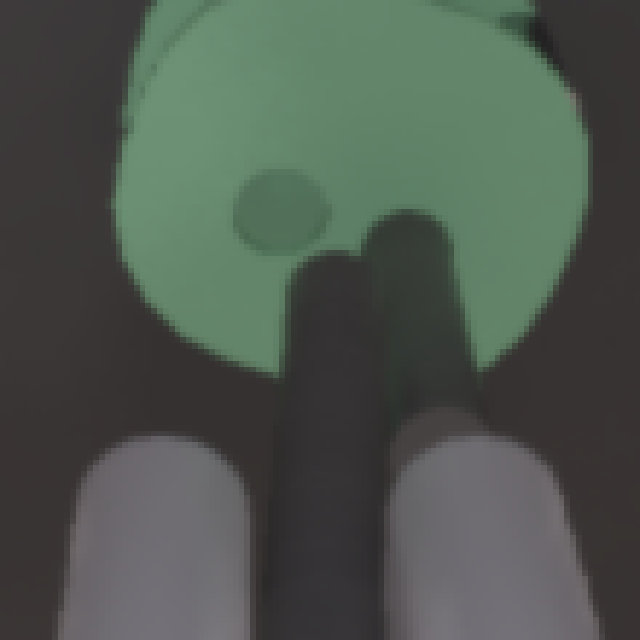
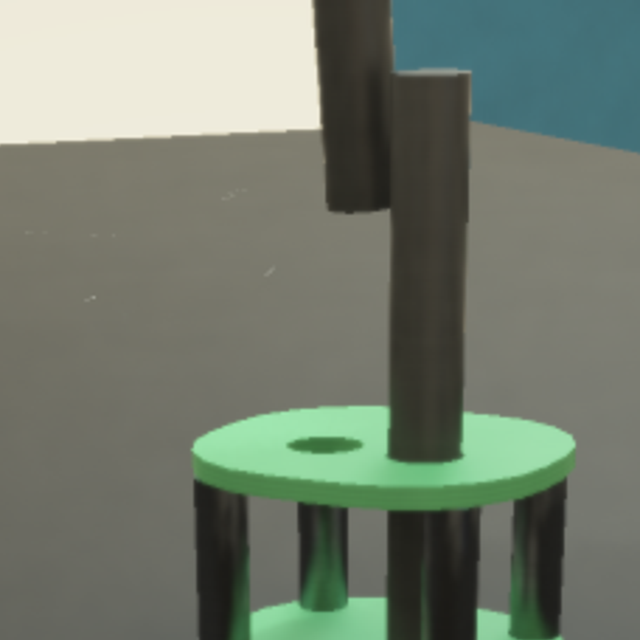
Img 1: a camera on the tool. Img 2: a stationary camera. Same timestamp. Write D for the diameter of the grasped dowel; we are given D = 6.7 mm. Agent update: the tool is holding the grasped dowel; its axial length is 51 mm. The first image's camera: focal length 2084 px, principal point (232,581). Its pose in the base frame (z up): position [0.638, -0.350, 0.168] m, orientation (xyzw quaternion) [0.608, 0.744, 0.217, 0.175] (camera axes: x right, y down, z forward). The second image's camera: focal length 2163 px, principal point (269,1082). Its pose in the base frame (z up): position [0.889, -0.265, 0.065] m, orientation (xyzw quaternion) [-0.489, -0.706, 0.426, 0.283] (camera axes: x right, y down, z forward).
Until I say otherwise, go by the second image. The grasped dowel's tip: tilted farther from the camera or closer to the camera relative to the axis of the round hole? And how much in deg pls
4.2° farther
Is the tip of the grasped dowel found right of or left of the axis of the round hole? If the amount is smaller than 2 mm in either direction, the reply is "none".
Right
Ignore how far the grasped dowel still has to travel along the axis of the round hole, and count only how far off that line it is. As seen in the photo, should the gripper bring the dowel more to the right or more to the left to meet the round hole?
It should bring it more to the left.
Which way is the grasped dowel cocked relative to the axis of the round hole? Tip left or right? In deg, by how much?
4.1° right
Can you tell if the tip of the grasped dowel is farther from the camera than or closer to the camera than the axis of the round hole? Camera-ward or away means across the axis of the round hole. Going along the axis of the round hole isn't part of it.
Farther
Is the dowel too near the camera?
No
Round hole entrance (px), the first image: (280,213)
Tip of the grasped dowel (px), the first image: (336,295)
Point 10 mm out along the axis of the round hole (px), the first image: (283,267)
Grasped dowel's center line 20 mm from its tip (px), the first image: (329,464)
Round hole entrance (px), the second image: (325,444)
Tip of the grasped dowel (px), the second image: (364,205)
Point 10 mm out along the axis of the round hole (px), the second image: (324,332)
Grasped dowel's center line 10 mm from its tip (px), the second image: (356,82)
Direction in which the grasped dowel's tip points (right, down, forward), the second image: [0.09, 0.84, 0.54]
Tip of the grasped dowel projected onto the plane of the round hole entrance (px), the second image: (363,439)
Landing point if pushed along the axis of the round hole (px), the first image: (323,180)
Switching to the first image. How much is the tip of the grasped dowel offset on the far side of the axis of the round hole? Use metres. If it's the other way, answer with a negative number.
-0.0023
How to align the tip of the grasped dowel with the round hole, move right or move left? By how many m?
0.0035 m left
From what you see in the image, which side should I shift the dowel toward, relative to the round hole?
The left
